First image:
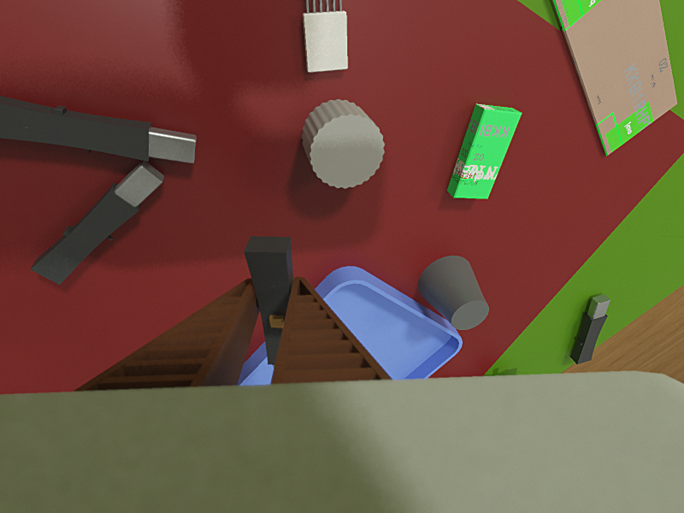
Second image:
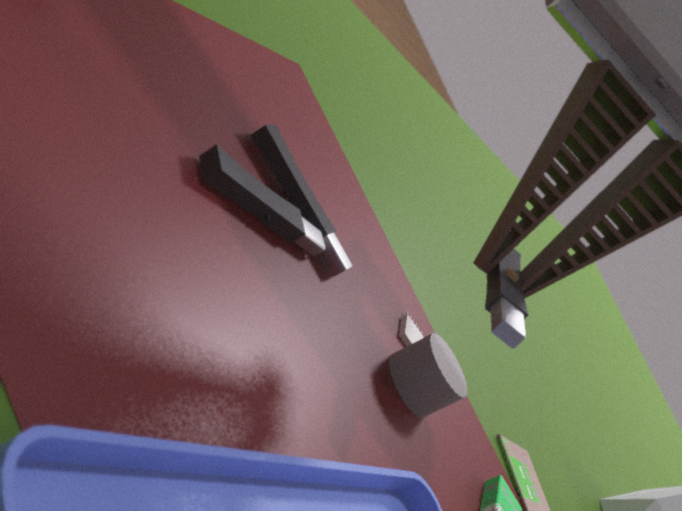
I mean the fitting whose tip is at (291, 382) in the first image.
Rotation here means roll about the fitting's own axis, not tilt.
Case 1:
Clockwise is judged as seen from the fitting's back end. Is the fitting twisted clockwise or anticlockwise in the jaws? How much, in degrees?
7° clockwise

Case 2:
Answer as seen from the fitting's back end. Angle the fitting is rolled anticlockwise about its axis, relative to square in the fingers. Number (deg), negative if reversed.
-7

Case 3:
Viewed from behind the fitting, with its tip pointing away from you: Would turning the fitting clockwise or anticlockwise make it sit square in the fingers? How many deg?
7° anticlockwise
